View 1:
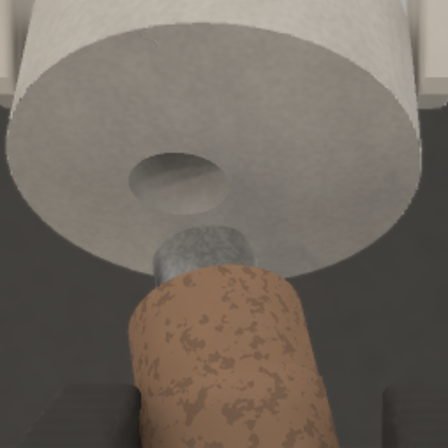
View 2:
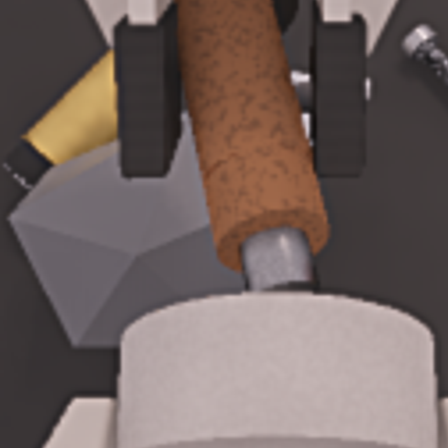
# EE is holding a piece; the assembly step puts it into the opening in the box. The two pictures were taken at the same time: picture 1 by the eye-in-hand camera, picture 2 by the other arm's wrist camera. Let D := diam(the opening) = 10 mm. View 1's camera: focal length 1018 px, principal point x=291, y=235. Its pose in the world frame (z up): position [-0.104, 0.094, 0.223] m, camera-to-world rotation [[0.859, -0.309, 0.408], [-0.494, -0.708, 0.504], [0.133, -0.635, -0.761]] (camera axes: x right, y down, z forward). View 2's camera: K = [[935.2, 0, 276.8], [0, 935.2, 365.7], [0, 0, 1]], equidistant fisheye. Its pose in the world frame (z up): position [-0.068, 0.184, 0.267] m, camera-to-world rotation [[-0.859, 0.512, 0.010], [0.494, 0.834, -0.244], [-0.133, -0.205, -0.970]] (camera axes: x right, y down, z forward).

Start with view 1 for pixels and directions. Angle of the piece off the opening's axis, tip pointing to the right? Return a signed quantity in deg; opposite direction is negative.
-11.8
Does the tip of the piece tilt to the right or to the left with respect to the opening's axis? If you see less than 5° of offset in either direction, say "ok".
left
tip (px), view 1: x=202, y=254
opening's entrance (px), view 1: x=179, y=184
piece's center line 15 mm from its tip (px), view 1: x=229, y=394
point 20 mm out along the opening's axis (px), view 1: x=164, y=363
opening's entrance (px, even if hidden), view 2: x=305, y=352
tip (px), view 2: x=285, y=295
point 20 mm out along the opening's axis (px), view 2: x=304, y=214
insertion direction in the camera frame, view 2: [0.00, 0.96, -0.29]
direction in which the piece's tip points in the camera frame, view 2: [0.20, 0.93, -0.30]
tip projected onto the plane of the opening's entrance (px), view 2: x=285, y=353
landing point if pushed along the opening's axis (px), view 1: x=206, y=186
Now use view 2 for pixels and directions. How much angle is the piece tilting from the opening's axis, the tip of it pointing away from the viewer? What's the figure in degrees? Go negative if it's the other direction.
-0.7
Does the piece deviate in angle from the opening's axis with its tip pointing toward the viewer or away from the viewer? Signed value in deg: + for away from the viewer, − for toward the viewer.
-0.7
